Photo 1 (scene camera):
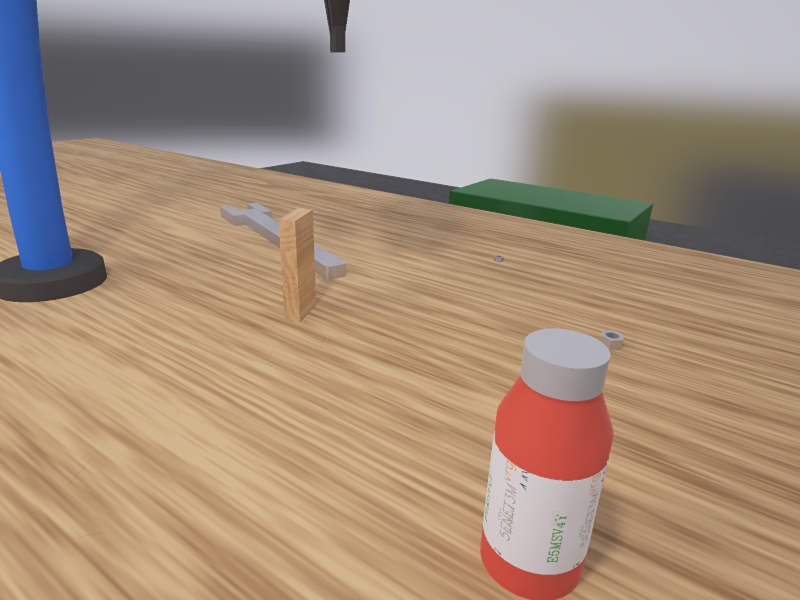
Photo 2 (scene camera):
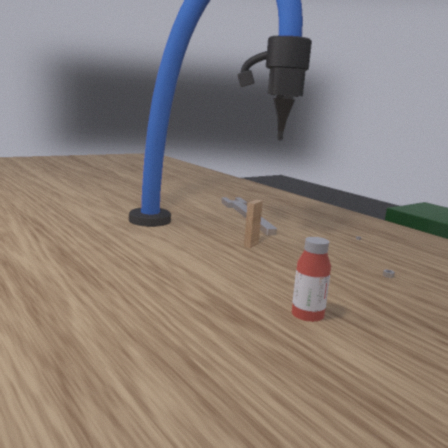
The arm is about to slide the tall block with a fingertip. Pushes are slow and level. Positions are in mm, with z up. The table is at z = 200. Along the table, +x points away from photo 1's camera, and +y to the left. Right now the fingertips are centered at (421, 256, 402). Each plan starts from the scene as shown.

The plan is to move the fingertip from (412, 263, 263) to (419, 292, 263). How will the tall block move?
It starts to tip over.

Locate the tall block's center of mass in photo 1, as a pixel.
(298, 265)

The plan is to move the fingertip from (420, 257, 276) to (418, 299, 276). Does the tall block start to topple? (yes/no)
yes
